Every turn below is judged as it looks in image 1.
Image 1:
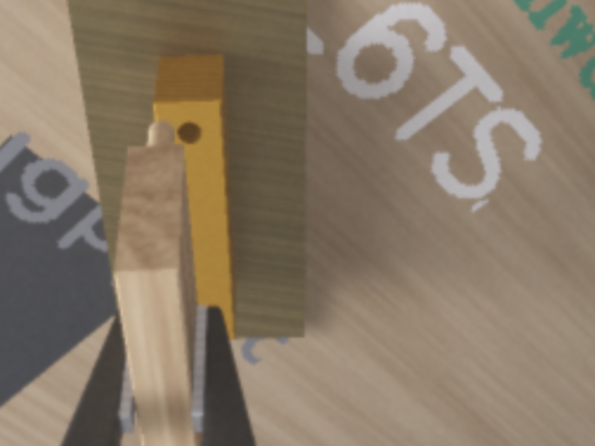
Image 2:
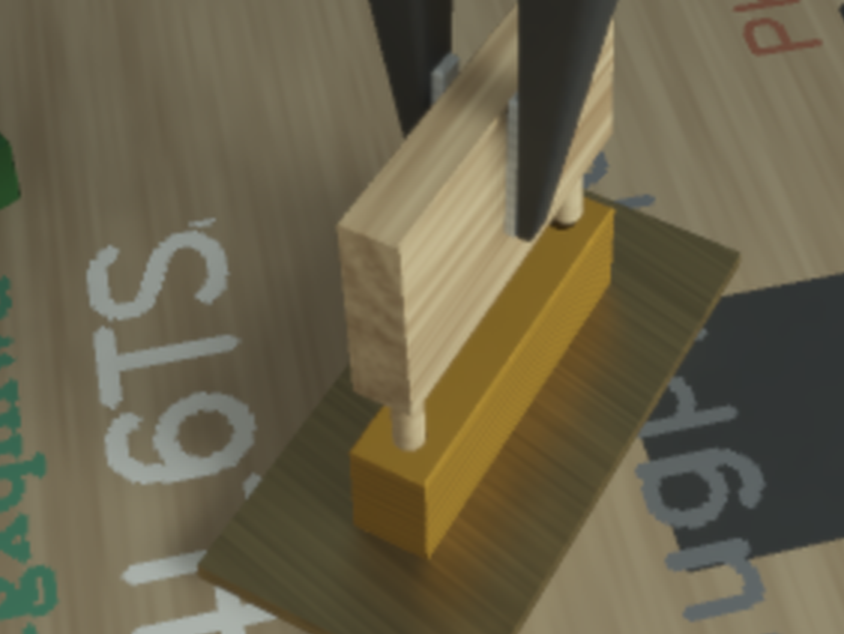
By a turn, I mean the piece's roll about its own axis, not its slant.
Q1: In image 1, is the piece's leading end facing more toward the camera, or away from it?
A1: away
